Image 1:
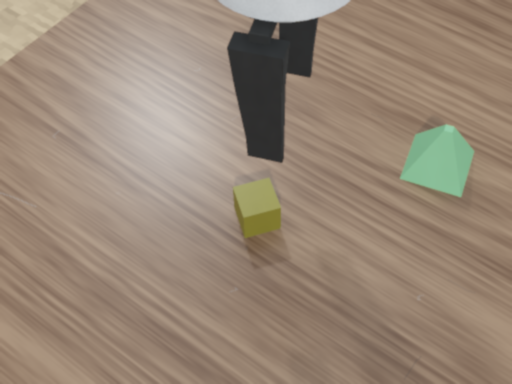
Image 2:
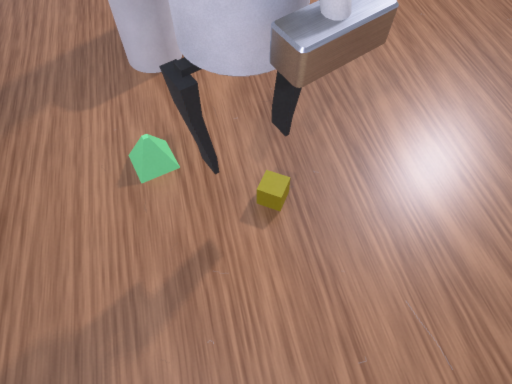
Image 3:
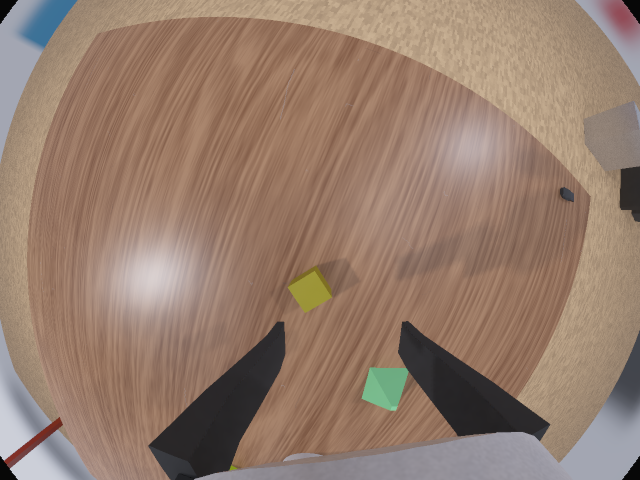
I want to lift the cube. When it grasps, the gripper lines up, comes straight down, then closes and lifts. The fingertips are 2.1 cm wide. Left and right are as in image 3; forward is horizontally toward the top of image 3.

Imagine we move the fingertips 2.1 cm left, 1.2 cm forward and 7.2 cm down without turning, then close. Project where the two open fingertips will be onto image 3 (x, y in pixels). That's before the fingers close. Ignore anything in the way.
(273, 286) and (352, 287)

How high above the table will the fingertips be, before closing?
1.5 cm

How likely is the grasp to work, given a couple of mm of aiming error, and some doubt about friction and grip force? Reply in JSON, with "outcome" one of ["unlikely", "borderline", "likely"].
{"outcome": "likely"}

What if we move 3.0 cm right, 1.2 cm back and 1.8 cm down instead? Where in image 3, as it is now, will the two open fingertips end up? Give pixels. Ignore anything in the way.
(335, 343) and (430, 338)

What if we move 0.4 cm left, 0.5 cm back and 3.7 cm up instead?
(262, 382) and (411, 382)

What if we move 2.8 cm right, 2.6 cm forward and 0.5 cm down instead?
(335, 292) and (444, 289)

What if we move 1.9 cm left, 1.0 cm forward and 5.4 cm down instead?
(271, 293) and (356, 295)
